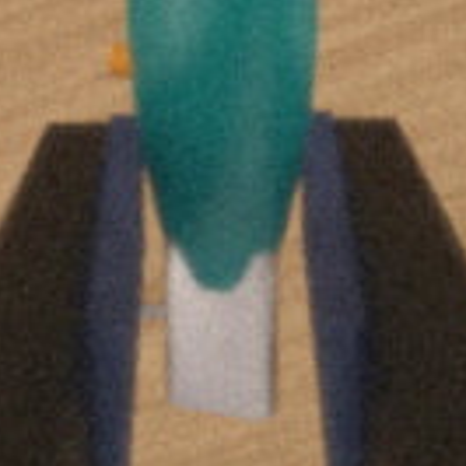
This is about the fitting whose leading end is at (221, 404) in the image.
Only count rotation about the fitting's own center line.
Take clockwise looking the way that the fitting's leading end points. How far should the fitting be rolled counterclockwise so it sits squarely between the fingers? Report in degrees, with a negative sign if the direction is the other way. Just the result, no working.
18
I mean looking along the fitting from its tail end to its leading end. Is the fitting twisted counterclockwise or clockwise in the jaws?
clockwise
